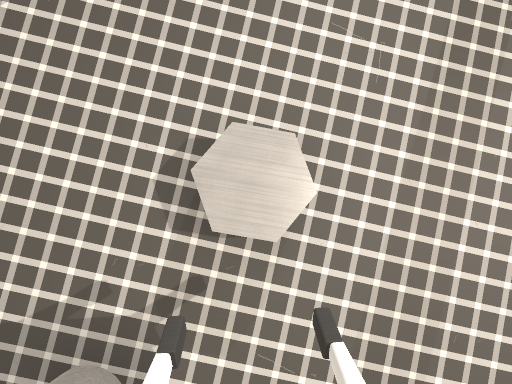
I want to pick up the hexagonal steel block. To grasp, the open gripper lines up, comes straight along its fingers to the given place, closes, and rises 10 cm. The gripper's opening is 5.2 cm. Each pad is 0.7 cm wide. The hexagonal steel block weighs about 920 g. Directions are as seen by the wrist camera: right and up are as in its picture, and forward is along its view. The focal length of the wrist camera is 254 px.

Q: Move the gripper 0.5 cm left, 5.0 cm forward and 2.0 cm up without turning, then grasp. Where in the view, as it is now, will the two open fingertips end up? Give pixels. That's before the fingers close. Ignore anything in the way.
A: (200, 246) and (285, 242)

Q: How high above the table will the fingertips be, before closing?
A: 1.9 cm

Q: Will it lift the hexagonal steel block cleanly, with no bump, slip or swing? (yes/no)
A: no
